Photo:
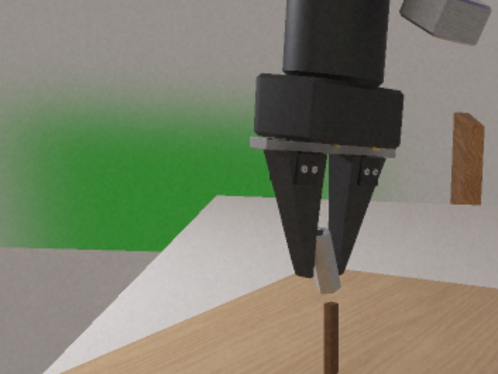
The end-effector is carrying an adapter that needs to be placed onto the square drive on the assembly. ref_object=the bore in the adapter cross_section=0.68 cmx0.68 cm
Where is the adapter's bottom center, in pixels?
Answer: [329, 288]

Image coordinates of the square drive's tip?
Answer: [331, 303]

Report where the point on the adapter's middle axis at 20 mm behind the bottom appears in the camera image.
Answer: [322, 259]

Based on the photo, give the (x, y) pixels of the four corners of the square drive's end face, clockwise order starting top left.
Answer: [323, 303], [331, 301], [339, 303], [331, 305]

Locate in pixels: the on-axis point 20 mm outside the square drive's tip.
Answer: [331, 270]

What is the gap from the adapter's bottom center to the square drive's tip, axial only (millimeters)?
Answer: 7.3

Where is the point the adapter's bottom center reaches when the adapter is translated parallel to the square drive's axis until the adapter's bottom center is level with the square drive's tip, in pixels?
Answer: [329, 300]

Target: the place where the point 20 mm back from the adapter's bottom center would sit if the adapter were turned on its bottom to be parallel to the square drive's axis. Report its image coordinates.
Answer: [329, 254]

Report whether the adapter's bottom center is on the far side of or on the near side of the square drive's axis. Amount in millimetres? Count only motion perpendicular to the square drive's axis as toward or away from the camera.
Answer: Unclear from this view: somewhere between 2.0 mm to the far side and 16.0 mm to the far side. I'd look again from closer, or from another side.

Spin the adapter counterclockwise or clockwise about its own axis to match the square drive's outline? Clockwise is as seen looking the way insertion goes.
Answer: Clockwise

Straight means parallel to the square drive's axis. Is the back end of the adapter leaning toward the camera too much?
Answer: Yes

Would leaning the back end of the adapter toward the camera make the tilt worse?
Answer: Yes

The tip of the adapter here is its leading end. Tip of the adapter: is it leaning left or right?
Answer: Right.
